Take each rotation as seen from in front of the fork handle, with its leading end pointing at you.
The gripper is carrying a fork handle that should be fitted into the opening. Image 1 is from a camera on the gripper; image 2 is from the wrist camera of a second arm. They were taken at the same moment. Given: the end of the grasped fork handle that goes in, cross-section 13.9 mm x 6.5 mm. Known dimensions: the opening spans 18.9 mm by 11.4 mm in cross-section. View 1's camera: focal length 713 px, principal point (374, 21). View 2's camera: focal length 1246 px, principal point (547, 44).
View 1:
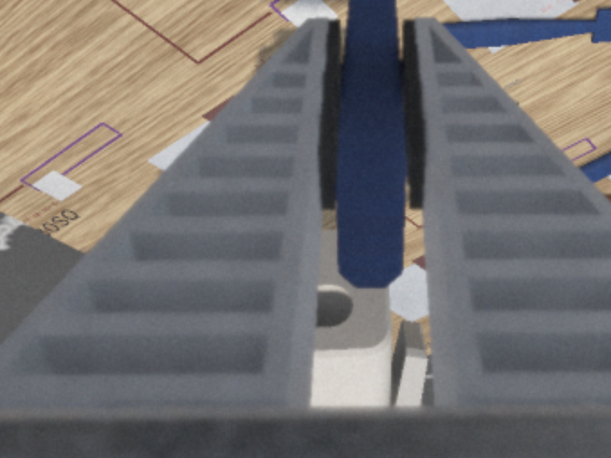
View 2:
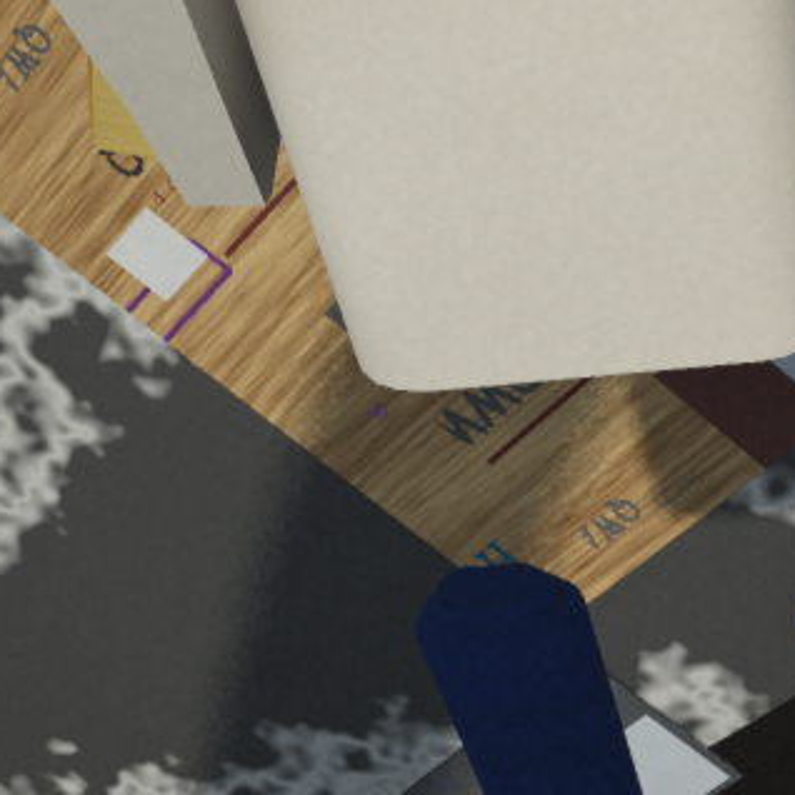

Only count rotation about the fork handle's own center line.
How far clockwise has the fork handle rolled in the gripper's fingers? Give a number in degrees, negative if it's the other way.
0
